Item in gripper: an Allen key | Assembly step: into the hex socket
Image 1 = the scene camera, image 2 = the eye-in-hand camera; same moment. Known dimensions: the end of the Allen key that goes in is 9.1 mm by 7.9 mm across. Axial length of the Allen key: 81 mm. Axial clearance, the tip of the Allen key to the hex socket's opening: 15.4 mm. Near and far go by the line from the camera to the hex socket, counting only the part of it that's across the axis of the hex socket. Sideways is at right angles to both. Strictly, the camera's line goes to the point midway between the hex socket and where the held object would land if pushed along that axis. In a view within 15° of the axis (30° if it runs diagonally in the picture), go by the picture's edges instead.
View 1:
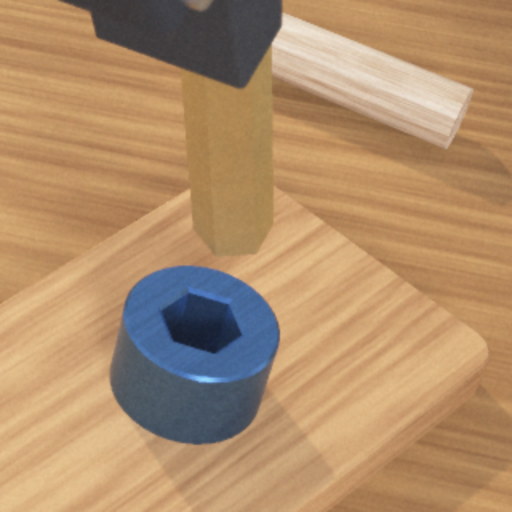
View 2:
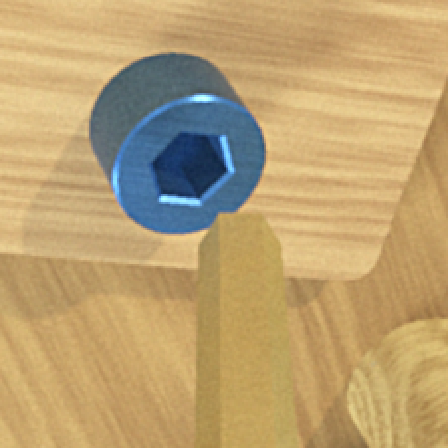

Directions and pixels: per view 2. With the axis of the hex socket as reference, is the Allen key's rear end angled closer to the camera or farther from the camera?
closer

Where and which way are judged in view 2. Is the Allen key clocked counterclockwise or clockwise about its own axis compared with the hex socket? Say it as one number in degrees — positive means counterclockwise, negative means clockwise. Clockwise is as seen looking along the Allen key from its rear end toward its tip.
17

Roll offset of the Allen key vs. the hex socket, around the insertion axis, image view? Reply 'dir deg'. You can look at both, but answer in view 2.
ccw 17

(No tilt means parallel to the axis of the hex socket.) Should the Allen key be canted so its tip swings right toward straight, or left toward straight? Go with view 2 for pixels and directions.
Left

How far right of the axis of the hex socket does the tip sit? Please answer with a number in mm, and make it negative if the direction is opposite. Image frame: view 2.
0.4

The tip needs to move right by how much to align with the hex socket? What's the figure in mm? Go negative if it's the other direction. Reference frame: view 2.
-0.4

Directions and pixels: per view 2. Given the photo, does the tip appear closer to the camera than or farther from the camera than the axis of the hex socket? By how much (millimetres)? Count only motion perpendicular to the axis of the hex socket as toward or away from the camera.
0.8 mm farther

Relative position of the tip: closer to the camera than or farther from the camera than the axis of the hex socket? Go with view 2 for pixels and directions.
farther
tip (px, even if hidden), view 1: [233, 228]
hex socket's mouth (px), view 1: [202, 320]
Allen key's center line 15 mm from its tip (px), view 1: [230, 156]
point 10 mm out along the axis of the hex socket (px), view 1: [217, 262]
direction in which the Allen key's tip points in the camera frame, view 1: [0.20, 0.58, 0.79]
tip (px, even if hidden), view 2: [240, 242]
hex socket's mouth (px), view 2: [191, 168]
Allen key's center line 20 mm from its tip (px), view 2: [243, 344]
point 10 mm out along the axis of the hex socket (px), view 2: [218, 213]
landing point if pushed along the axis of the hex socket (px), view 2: [197, 171]
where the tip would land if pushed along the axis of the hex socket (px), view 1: [208, 318]

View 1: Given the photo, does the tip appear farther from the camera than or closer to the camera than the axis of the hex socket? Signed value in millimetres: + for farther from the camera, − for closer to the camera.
0.6

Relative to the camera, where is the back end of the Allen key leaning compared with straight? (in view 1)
Toward the camera

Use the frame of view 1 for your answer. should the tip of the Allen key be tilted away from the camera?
no
